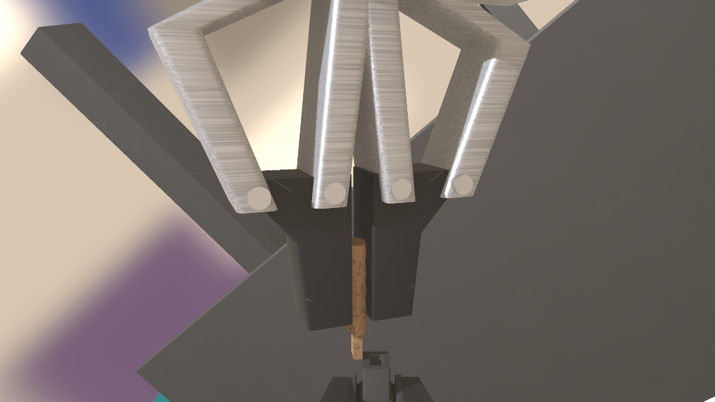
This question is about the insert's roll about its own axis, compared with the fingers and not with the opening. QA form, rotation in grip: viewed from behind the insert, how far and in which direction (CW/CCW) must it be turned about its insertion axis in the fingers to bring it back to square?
11.7° CCW

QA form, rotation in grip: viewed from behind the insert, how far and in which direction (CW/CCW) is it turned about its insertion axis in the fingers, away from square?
11.7° CW

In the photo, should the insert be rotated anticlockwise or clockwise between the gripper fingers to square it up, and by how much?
It should be rotated 11.7° anticlockwise between the fingers.

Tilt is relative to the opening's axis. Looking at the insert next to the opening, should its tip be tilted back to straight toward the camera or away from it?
Its tip should be tilted back toward the camera.

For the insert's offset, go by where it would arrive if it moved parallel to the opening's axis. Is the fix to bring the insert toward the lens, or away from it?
Toward the lens, 1.7 mm.

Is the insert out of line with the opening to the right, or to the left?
left

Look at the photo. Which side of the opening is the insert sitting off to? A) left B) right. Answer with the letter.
A

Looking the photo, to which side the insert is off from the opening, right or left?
Left
